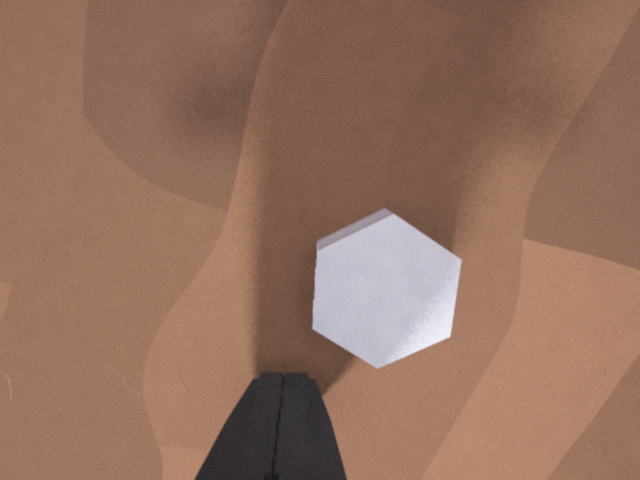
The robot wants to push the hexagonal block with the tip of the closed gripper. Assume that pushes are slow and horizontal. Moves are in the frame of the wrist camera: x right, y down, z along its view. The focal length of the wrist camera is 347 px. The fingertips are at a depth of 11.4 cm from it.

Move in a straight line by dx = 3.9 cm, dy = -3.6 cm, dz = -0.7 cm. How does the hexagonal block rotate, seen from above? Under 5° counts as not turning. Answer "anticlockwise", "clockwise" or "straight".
anticlockwise
